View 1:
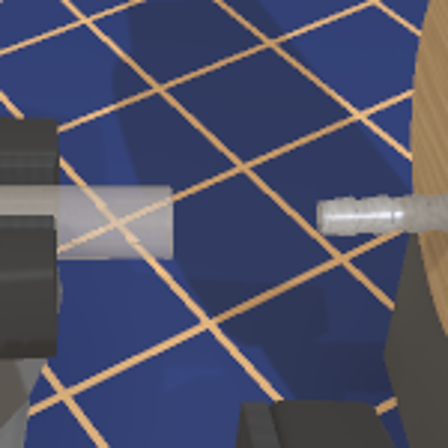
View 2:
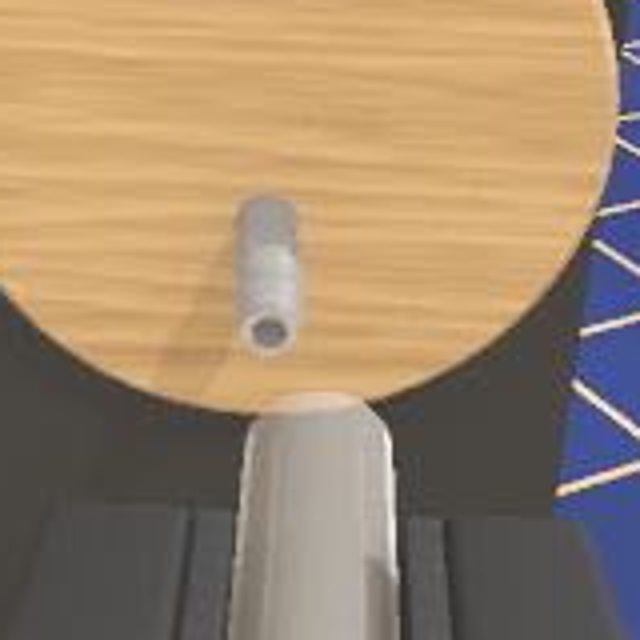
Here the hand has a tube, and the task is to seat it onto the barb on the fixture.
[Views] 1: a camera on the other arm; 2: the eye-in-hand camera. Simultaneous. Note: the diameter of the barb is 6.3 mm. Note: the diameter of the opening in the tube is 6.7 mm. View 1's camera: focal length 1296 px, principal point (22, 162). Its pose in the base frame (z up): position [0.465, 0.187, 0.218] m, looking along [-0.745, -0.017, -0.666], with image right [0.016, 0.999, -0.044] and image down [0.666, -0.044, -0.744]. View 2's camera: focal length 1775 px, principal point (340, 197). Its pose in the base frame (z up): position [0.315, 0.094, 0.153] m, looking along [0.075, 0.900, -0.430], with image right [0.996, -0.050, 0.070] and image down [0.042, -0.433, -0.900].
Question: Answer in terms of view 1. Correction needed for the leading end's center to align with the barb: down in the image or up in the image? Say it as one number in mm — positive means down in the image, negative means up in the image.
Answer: 0.3
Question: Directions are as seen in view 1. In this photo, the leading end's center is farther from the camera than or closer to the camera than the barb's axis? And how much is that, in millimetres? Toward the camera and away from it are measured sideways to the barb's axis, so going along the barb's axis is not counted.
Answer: 4.8 mm closer
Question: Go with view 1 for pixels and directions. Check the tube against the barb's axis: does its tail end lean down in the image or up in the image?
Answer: Up
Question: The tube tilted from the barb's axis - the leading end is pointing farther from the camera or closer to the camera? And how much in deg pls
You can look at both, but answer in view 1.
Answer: 2° closer
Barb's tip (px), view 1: (320, 217)
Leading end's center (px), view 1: (171, 222)
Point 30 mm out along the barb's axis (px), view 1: (126, 226)
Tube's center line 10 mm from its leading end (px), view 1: (105, 222)
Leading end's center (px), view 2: (318, 450)
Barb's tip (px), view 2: (269, 332)
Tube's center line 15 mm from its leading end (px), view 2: (315, 574)
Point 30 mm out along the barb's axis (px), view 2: (275, 540)
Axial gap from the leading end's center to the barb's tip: 23.5 mm
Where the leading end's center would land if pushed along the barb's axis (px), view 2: (308, 298)
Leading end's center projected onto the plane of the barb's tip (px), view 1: (326, 215)
